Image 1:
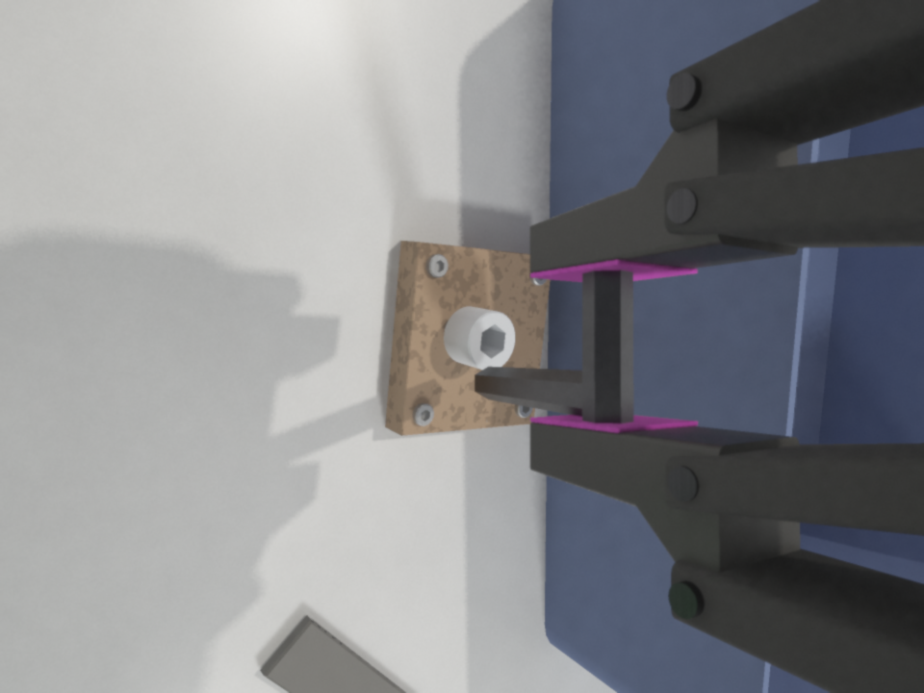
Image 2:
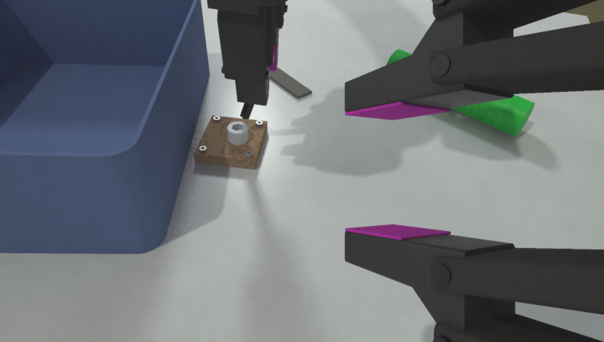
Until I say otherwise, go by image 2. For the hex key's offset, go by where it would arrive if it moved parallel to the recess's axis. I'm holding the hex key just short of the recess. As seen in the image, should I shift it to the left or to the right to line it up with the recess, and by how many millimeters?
To the left, 6.1 mm
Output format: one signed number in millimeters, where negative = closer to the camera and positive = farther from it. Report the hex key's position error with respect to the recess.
8.4
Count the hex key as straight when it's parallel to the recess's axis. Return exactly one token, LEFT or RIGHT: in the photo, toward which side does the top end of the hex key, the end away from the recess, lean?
RIGHT
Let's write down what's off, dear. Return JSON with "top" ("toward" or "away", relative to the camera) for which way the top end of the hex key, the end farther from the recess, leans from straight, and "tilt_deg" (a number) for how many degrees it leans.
{"top": "toward", "tilt_deg": 14.8}
